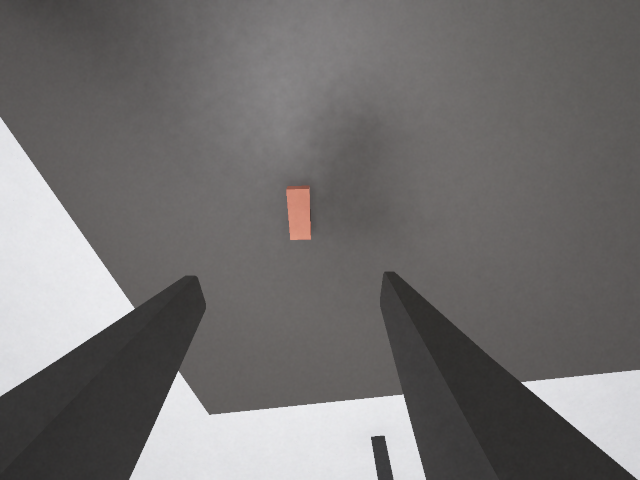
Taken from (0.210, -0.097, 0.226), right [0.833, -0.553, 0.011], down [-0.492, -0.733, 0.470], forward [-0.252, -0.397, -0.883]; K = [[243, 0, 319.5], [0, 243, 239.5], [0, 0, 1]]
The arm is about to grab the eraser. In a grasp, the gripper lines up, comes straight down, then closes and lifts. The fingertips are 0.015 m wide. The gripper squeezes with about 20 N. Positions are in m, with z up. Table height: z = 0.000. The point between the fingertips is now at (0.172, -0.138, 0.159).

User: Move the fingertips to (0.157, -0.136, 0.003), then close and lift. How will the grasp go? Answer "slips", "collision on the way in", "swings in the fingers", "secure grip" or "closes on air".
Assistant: secure grip
